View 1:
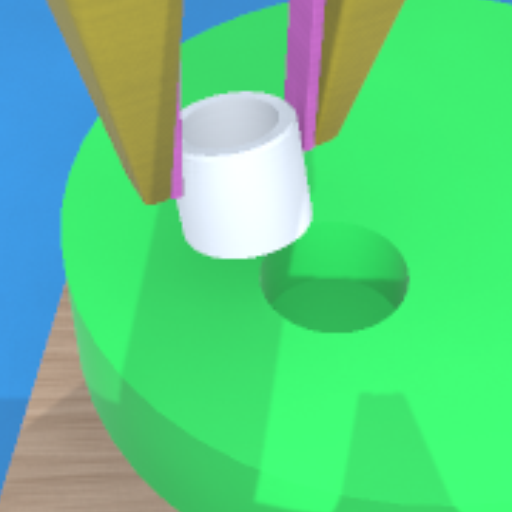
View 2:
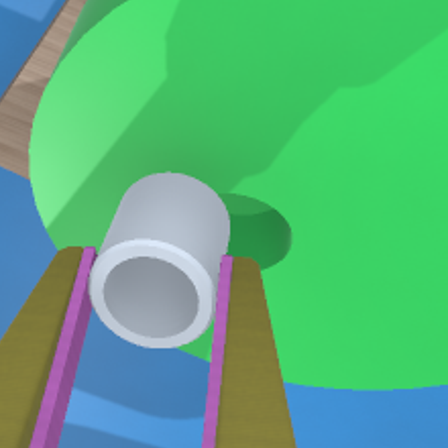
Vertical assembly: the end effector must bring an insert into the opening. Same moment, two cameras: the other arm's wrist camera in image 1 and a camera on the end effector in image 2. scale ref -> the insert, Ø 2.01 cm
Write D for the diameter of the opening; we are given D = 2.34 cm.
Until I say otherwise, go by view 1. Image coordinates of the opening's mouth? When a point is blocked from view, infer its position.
(334, 275)
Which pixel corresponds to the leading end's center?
(248, 221)
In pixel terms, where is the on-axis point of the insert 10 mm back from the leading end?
(237, 166)
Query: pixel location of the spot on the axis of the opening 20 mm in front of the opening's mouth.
(338, 183)
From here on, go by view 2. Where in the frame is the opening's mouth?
(230, 234)
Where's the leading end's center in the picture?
(173, 222)
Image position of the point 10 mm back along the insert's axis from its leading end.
(161, 262)
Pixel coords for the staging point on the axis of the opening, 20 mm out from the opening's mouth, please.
(219, 339)
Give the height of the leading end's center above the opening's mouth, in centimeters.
0.66
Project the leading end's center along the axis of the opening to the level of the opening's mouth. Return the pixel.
(179, 192)
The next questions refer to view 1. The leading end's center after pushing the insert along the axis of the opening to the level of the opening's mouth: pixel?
(248, 249)
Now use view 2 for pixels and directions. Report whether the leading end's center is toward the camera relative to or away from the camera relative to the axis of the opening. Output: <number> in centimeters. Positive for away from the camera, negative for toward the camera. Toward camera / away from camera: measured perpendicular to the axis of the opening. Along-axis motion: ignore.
-0.98
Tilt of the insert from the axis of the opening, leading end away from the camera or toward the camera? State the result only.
away
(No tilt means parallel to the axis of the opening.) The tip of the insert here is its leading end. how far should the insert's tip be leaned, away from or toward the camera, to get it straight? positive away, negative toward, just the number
-14.5°
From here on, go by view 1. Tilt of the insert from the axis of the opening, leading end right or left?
right
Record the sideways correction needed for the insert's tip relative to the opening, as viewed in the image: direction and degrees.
Left, 8.4°
